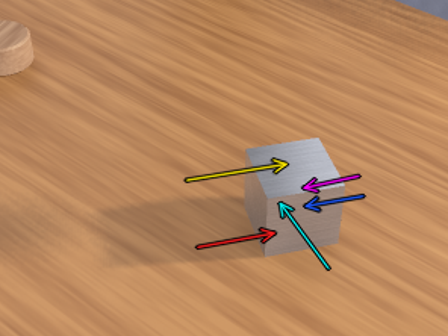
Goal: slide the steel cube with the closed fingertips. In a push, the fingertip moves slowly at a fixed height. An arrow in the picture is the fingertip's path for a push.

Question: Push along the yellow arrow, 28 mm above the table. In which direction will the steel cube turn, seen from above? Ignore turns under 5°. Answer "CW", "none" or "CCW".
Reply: CW
